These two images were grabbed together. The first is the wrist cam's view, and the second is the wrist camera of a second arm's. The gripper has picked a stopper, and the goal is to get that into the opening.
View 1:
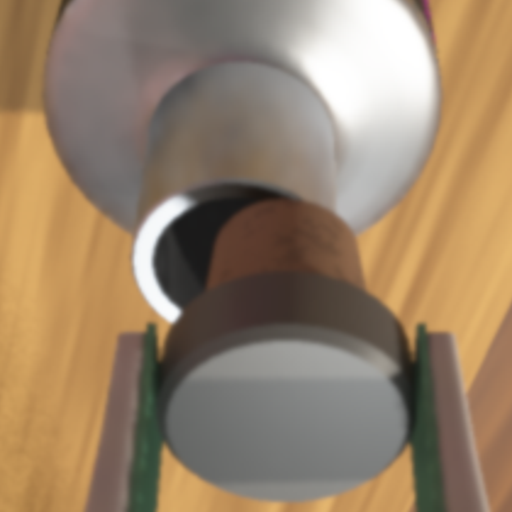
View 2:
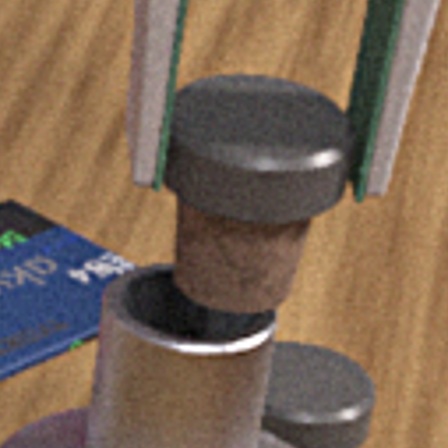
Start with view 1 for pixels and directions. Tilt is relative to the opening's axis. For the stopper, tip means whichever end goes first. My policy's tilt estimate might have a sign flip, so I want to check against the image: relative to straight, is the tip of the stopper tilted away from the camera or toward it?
The tip is tilted toward the camera.

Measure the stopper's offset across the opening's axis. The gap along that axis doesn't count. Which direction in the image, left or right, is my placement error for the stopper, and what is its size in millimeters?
Right, 5 mm

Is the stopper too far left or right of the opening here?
right

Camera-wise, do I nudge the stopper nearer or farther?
farther
